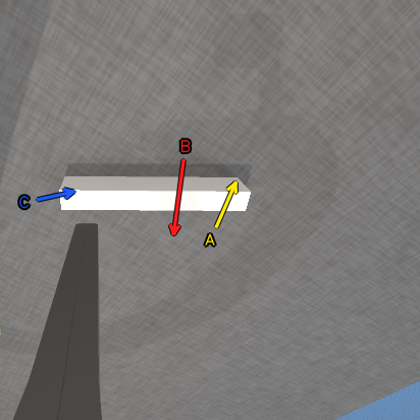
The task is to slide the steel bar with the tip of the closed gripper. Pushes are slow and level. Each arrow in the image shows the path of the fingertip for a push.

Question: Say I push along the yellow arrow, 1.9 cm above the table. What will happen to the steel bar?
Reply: It slides, and turns counterclockwise by about 15° (seen from above).
